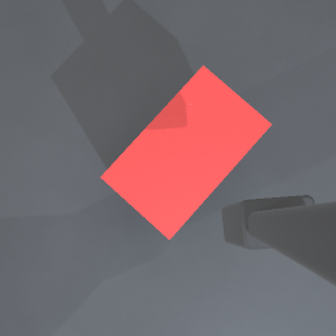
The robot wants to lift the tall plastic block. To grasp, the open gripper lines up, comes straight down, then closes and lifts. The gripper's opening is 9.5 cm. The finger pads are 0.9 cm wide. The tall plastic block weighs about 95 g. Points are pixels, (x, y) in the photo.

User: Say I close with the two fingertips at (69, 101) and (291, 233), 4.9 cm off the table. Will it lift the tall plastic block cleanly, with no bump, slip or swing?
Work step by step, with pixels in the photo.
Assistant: Way in: clear.
The fingers overlap it by 2.7 cm from their tips.
Width at the pads: 3.0 cm
Once gripped, the pads press on it about 10° from head-on.
Weight: about 95 g
Center of mass: (181, 165), 0.2 cm horizontally from the middle of where it's gripped
The pads can hold that.
Answer: Yes
